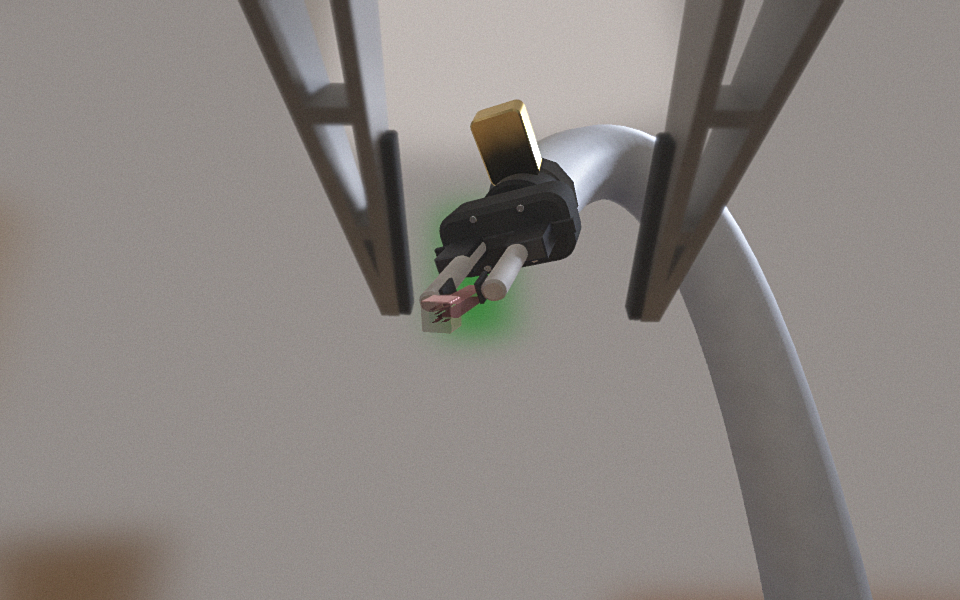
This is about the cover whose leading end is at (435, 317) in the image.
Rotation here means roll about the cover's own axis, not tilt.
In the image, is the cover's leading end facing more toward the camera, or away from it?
Toward
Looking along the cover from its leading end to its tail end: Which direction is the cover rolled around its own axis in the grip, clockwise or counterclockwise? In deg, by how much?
Clockwise, 12°
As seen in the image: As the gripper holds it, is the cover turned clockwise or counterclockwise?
Clockwise
